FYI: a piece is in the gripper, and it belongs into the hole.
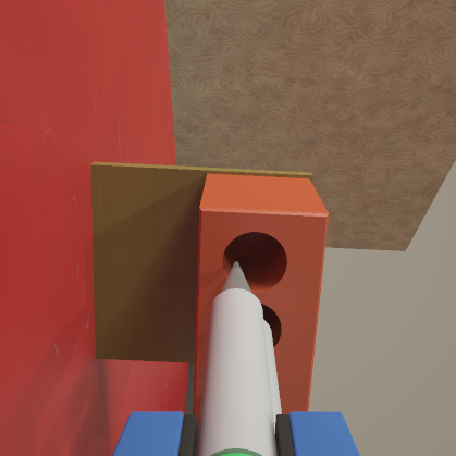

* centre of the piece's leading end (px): [236, 263]
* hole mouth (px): [254, 262]
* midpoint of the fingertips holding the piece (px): [236, 435]
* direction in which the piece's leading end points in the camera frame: [0.00, -0.28, 0.96]
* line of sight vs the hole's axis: 23°
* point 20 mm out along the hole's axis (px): [257, 290]
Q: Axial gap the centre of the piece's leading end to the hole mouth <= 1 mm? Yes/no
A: yes
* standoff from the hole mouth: 0.1 mm
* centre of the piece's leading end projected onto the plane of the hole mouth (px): [236, 263]
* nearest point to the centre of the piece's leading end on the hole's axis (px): [254, 262]
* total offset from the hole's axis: 5.9 mm
